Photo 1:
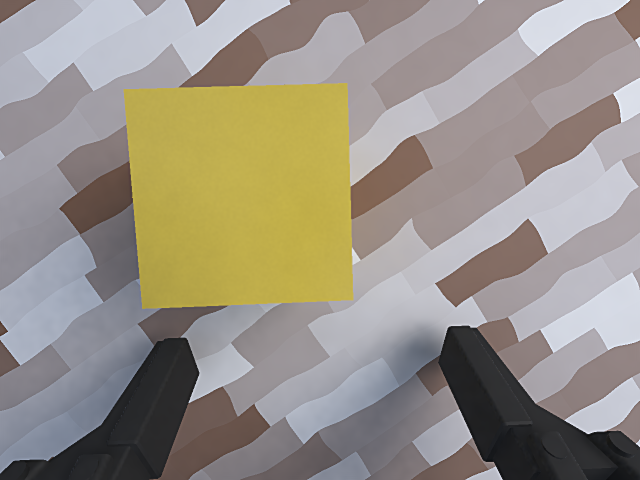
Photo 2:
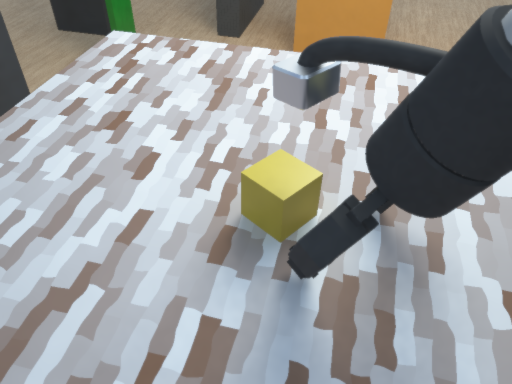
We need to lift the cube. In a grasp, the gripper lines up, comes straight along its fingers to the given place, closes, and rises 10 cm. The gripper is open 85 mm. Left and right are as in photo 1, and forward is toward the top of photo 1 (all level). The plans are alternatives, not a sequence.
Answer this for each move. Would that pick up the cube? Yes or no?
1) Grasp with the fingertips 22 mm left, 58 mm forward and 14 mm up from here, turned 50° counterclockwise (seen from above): Yes
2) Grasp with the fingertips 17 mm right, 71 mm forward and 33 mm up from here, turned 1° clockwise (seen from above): No
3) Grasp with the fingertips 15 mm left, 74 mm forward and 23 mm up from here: Yes
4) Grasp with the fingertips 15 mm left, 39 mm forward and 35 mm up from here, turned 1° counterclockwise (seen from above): Yes
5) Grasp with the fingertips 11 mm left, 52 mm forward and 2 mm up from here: Yes
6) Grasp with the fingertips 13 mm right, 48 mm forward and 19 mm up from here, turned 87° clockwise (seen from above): Yes
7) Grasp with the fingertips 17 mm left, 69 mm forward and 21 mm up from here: Yes
